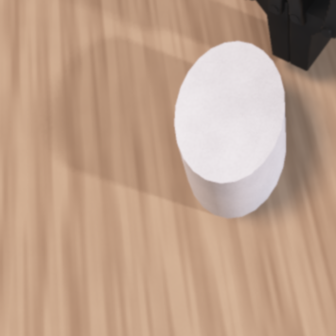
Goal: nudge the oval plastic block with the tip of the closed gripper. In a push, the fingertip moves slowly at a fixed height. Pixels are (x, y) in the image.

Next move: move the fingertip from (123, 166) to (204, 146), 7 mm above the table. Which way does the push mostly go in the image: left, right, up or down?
right

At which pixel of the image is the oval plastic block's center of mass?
(233, 128)

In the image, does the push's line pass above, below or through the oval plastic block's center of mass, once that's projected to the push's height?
Through it

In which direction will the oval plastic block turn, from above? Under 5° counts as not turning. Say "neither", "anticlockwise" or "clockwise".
neither
